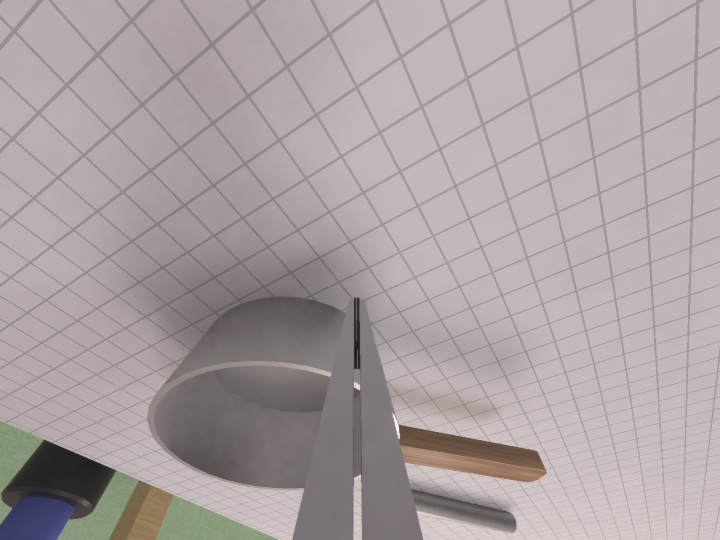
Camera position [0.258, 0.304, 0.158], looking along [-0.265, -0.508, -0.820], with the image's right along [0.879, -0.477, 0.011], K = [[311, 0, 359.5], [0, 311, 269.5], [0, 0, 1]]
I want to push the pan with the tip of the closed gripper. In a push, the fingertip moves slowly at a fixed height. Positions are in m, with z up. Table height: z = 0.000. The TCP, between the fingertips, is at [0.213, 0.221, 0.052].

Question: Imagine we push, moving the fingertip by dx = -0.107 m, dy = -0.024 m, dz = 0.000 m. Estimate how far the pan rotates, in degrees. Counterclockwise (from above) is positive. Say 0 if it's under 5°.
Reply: 37

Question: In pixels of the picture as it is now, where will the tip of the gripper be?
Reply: [216, 401]

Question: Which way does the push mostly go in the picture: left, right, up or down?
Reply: left

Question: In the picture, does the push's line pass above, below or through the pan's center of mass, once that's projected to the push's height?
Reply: Above it

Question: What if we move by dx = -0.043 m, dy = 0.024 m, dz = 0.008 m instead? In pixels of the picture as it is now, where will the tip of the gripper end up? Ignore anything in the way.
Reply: [243, 319]

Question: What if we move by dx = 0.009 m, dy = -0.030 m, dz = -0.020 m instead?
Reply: [397, 312]

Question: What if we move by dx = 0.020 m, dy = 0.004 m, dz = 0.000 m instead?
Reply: [391, 284]

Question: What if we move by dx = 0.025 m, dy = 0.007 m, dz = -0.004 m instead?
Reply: [398, 270]

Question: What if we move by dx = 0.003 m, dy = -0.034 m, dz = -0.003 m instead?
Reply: [392, 344]

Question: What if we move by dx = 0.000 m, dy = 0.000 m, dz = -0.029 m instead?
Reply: [356, 270]

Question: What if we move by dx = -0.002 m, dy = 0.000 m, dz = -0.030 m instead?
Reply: [353, 271]
